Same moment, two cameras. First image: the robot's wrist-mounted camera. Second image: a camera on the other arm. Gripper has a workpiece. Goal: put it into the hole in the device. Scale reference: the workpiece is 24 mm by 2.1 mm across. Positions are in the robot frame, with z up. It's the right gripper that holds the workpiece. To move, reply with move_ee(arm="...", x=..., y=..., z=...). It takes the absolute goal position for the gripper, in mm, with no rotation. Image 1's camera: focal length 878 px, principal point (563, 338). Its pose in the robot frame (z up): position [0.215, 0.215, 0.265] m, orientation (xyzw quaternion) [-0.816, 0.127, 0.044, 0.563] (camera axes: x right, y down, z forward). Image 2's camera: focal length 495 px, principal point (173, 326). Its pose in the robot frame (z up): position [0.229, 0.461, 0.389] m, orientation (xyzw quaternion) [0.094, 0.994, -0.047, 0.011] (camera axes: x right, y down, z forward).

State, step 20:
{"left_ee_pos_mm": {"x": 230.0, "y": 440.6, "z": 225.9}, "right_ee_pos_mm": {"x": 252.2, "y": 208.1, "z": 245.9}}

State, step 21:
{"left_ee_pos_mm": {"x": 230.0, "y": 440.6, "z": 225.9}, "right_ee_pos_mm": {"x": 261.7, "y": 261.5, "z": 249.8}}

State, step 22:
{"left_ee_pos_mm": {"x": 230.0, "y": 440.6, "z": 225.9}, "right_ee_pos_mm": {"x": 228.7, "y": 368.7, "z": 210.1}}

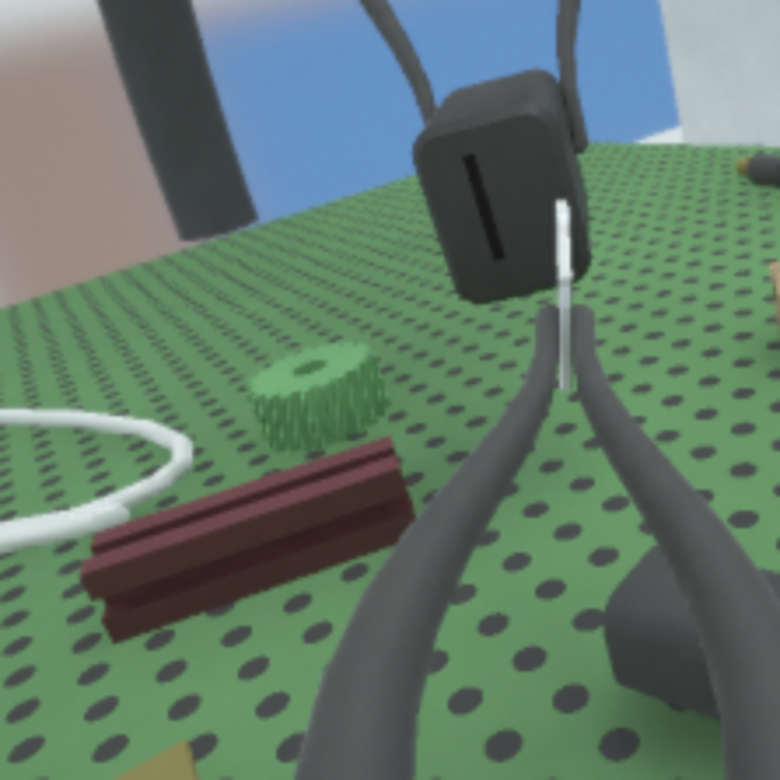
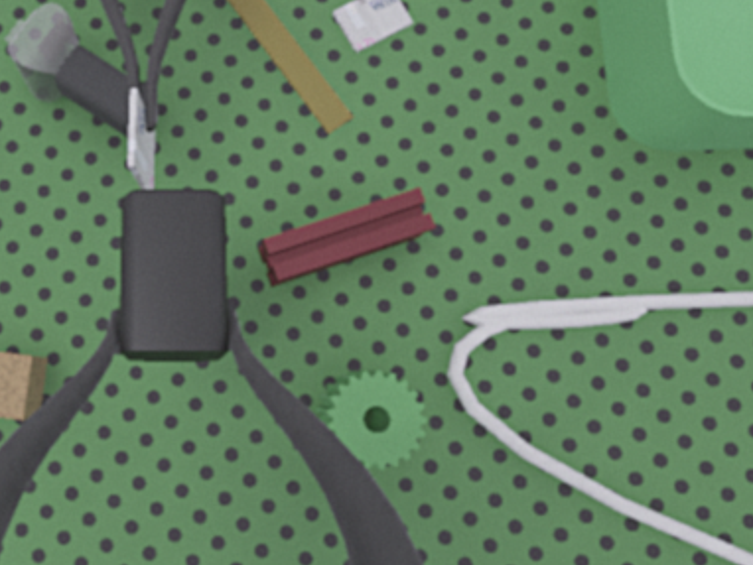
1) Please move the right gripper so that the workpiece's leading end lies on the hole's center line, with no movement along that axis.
move_ee(arm="right", x=213.1, y=371.1, z=219.2)
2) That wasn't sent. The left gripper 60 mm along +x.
move_ee(arm="left", x=290.0, y=440.6, z=225.9)
